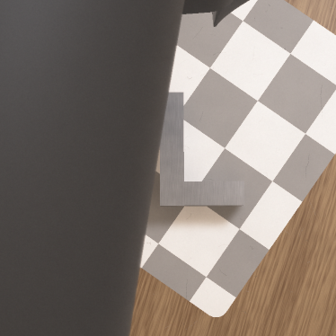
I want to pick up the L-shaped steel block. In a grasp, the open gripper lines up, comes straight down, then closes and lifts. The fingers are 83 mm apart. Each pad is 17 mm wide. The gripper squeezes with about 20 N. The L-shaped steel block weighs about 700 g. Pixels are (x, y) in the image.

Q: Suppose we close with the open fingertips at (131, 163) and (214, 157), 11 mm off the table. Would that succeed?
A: Yes.
